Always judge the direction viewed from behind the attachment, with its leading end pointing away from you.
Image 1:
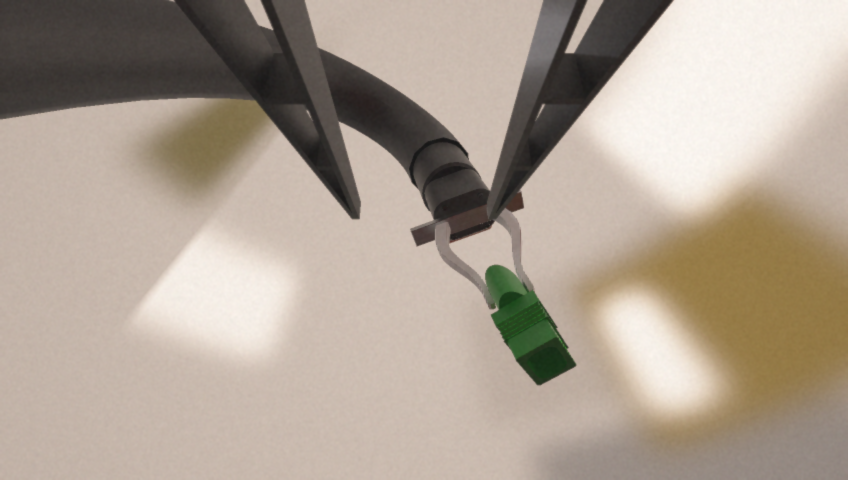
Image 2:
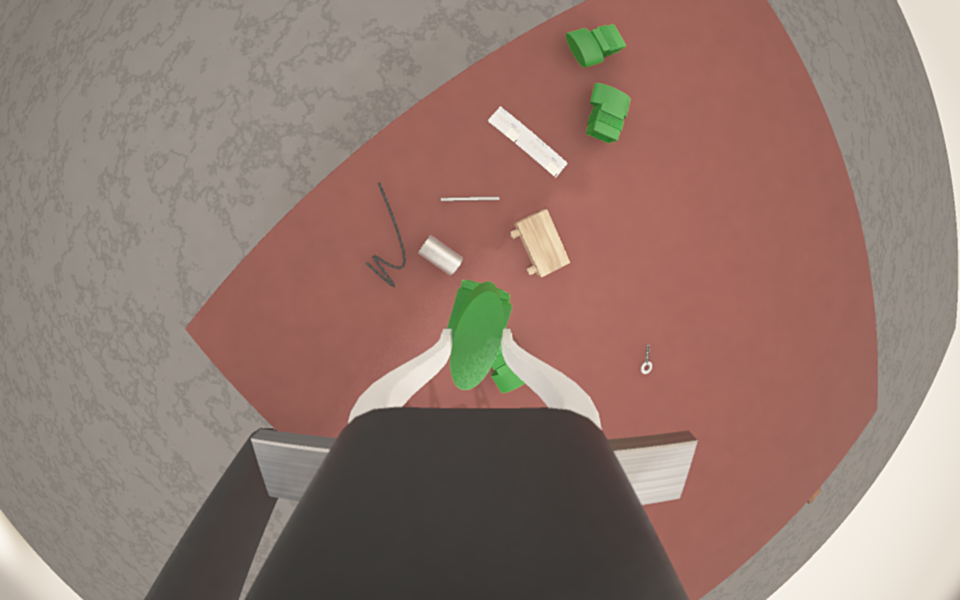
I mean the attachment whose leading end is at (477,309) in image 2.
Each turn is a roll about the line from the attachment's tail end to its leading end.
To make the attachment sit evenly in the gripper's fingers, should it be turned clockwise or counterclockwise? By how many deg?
Counterclockwise, 16°
